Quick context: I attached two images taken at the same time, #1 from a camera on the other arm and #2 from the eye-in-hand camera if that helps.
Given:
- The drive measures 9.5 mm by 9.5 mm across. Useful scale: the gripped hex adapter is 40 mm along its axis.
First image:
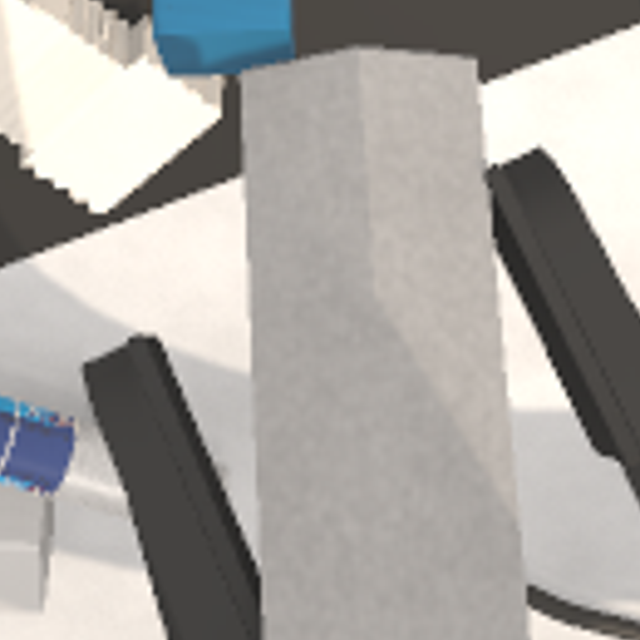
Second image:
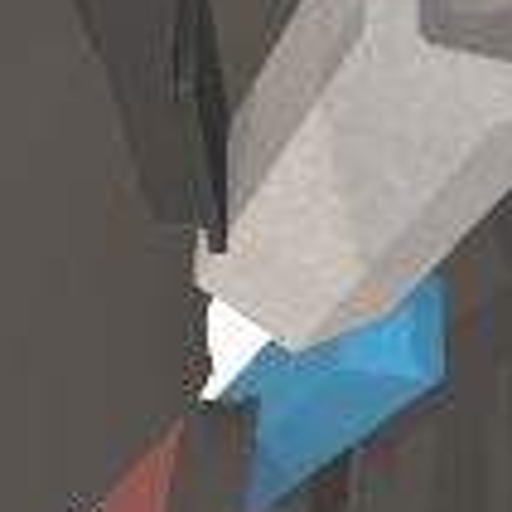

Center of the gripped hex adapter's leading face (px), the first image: [357, 79]
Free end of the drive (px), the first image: [226, 54]
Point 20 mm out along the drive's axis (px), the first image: [235, 343]
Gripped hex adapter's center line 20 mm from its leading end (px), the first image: [376, 363]
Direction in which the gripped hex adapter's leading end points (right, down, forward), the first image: [-0.05, -0.94, 0.34]
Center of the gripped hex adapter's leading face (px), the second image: [294, 247]
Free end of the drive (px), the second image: [392, 321]
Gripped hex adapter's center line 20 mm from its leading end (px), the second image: [379, 136]
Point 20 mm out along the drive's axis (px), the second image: [490, 237]
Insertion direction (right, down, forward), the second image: [-0.42, 0.26, 0.87]
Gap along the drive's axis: 0.8 mm
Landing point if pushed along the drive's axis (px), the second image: [291, 251]
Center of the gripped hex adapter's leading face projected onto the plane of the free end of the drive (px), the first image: [356, 68]
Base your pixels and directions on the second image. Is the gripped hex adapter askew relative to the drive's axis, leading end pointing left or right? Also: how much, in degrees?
0 degrees
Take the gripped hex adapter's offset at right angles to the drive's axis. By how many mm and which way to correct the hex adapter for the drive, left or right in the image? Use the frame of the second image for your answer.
9.3 mm right
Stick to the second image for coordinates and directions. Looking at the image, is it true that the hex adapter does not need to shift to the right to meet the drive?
No
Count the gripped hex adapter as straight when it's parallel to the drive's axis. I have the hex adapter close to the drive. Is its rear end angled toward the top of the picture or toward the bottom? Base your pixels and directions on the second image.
Top
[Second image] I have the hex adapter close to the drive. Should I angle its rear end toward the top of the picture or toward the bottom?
Bottom
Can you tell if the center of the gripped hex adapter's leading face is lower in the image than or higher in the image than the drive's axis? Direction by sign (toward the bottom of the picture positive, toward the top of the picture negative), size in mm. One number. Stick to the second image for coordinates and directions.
-4.9
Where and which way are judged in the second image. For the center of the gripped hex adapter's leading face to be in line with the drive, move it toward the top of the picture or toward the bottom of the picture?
Down
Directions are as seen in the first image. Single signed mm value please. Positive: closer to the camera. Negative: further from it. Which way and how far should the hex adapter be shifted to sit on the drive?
4.7
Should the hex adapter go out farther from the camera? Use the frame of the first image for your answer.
No
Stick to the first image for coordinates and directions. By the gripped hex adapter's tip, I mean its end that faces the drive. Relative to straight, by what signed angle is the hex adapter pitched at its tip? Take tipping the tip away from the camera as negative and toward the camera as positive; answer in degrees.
+3°
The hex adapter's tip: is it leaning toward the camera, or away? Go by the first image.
toward
